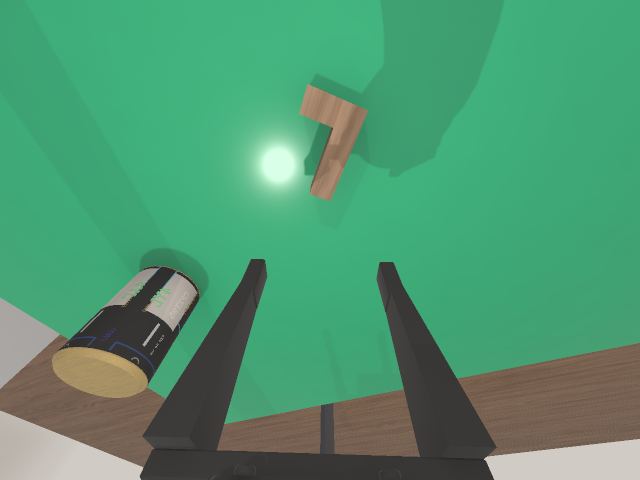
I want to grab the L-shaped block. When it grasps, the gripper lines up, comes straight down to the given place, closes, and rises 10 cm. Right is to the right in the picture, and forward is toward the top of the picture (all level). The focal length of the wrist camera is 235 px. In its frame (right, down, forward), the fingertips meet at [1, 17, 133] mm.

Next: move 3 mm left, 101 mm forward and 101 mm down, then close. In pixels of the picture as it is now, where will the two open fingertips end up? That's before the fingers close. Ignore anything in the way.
[275, 65] and [365, 66]

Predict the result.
The fingers miss it, and close on air.

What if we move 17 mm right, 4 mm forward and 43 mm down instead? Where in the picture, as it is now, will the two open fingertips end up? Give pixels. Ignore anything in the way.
[302, 225] and [390, 227]

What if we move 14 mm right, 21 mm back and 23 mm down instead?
[296, 270] and [387, 273]

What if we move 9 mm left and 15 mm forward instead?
[245, 246] and [363, 249]

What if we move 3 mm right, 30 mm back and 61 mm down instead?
[290, 250] and [363, 252]

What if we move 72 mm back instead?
[278, 345] and [364, 347]

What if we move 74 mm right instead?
[398, 270] and [510, 272]

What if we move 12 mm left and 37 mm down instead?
[260, 234] and [349, 236]

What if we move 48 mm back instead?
[275, 323] and [368, 325]
